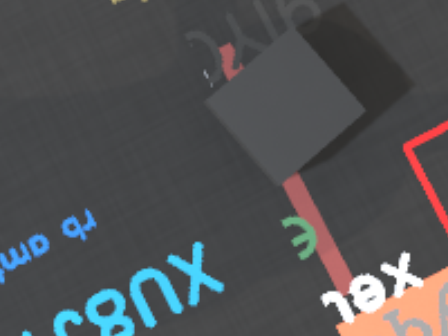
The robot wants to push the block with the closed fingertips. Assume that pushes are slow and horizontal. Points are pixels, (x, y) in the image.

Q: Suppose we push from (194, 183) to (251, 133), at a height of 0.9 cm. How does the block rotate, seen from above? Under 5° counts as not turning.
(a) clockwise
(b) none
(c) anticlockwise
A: b
